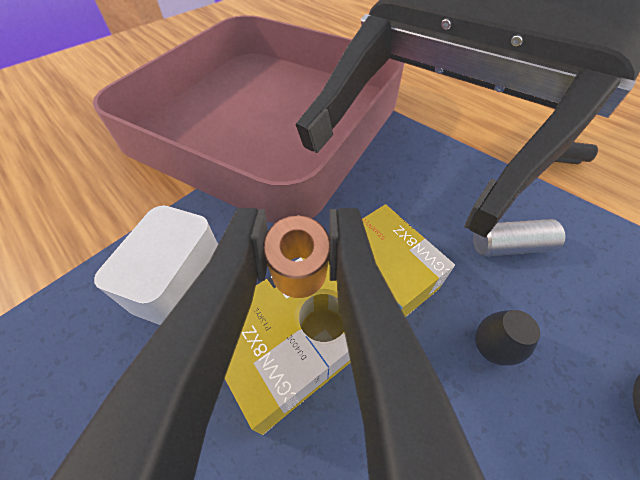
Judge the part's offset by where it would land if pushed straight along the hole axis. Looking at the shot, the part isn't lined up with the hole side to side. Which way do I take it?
Right
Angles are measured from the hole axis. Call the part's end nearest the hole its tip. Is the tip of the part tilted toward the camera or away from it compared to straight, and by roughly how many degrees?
Away from the camera, 11°
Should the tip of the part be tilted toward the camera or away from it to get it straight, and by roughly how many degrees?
Toward the camera, 11°
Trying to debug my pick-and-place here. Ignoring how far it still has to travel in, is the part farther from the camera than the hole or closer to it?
Farther
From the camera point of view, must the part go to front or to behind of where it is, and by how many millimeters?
To front, 8 mm
